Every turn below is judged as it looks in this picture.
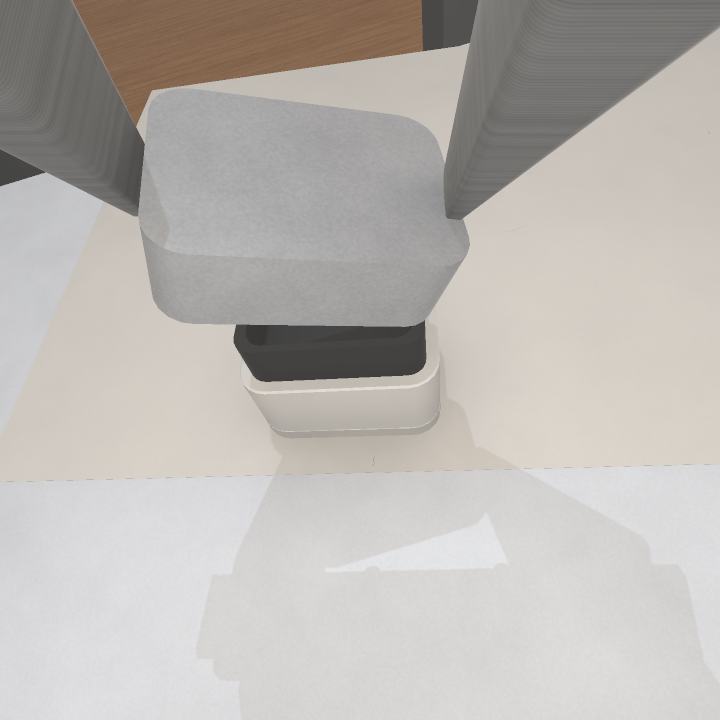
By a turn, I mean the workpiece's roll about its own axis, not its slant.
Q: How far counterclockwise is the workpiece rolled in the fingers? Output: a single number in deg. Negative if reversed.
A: 10
